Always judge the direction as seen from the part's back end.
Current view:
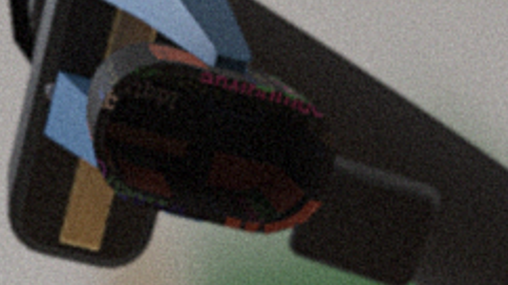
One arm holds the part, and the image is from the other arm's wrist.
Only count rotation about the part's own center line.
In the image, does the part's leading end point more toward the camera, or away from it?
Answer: toward
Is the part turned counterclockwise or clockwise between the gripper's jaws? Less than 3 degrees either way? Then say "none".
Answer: none
